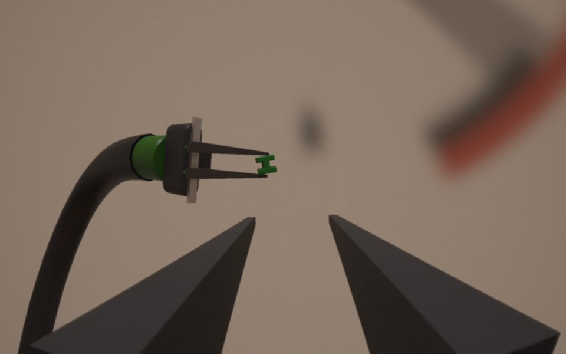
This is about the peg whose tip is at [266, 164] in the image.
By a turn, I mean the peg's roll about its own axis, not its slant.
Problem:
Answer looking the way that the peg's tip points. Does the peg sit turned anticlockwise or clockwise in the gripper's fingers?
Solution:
clockwise
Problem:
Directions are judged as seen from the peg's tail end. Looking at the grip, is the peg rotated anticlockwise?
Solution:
no
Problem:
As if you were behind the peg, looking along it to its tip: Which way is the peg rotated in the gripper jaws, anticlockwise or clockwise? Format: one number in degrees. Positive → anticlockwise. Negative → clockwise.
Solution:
-15
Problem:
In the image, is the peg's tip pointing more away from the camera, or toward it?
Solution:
toward
